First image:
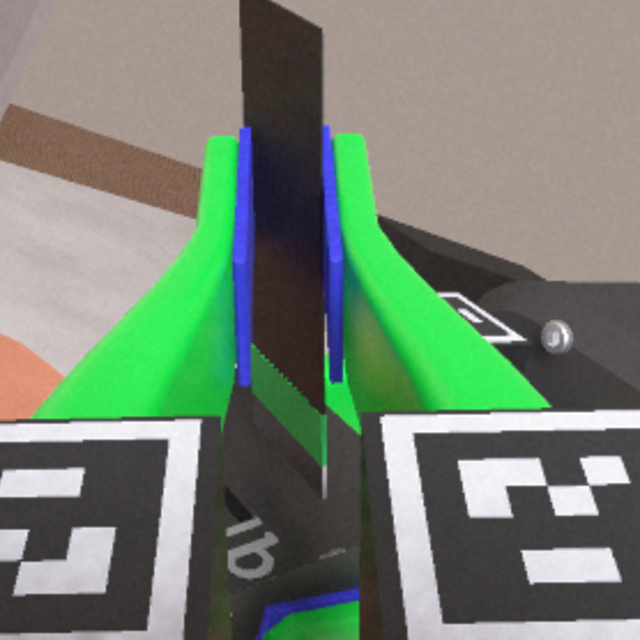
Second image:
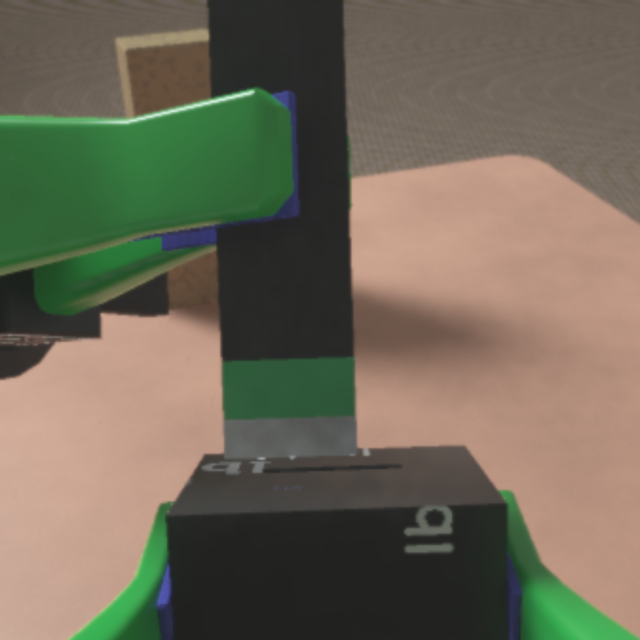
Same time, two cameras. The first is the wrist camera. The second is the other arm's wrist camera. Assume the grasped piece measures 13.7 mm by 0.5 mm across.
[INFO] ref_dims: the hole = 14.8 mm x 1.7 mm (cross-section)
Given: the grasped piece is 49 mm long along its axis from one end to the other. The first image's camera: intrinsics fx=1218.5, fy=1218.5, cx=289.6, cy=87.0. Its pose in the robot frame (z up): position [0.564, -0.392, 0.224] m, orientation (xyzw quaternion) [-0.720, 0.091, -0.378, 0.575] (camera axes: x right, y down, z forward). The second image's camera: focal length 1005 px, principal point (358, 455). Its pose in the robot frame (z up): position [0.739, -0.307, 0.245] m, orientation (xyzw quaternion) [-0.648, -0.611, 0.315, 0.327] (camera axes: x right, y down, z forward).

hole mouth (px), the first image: (210, 475)
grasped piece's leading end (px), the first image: (288, 458)
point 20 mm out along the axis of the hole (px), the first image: (227, 301)
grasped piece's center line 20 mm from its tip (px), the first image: (284, 290)
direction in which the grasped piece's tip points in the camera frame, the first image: [0.02, 0.92, 0.40]
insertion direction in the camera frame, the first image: [-0.11, 0.94, 0.32]
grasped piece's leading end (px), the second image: (291, 456)
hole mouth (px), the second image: (332, 468)
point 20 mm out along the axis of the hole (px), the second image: (325, 284)
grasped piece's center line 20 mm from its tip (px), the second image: (284, 261)
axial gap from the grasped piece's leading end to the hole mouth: 2.7 mm
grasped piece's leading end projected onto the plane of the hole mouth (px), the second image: (292, 482)
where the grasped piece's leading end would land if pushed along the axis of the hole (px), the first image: (285, 480)
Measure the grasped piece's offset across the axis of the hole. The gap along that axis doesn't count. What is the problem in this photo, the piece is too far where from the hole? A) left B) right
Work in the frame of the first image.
B
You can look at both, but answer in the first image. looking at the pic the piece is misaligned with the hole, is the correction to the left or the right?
to the left
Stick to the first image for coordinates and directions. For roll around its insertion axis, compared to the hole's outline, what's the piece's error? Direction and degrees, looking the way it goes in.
Clockwise 2.8°
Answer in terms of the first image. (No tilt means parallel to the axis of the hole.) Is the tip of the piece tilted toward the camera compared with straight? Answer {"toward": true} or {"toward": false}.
{"toward": false}
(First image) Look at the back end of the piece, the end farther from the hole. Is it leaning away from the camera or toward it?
Toward it
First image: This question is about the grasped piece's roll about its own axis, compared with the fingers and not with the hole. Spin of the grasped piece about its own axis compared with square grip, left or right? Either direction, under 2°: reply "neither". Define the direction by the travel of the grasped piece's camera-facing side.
right
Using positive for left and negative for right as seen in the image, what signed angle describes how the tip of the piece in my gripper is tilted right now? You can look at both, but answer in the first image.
-6.9°
